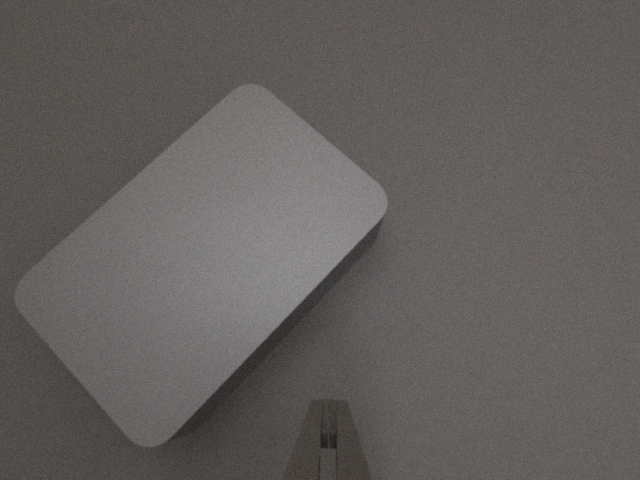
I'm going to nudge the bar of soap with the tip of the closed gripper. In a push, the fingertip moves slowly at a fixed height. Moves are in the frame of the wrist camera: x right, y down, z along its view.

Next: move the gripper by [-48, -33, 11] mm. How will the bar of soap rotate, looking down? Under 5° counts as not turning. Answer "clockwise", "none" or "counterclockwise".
clockwise

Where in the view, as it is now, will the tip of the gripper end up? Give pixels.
[152, 269]

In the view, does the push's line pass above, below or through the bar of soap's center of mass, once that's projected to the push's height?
Below it
